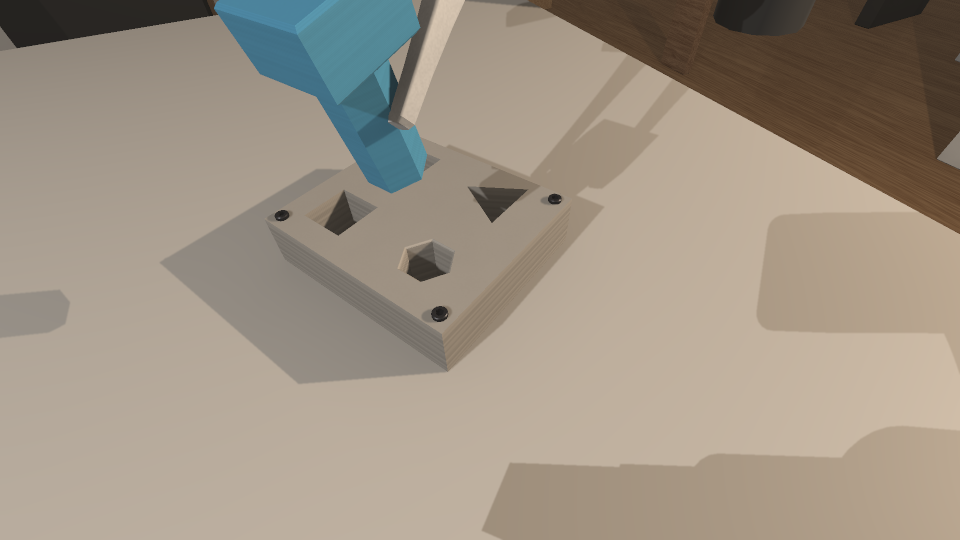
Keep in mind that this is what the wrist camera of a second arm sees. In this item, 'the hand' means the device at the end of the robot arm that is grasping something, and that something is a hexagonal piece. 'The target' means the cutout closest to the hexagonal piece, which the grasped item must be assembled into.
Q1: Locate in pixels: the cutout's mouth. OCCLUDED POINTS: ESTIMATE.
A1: x=426, y=259

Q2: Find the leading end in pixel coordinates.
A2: x=397, y=168

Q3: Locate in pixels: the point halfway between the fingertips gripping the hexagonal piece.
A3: x=369, y=125

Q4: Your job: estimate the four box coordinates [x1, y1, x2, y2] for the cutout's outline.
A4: [400, 240, 452, 279]

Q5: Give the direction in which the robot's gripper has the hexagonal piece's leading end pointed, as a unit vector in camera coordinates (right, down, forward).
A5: [0.19, 0.50, 0.85]

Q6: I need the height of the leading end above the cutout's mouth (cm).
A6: 3.9 cm

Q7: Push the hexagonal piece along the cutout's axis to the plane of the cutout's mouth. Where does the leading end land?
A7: x=414, y=253

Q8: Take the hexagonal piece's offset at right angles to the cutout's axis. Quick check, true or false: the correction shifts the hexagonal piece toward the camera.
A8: True

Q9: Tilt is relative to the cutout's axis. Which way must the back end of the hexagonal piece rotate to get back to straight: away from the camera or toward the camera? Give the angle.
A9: Away from the camera, 9.7°

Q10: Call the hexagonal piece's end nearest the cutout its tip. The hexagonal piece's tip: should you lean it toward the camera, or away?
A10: toward

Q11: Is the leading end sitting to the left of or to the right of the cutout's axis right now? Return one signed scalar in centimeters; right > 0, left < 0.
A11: -0.4

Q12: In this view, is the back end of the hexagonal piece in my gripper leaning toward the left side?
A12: Yes

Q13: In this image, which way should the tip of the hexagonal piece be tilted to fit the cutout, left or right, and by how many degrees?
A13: Left, 11.8 degrees
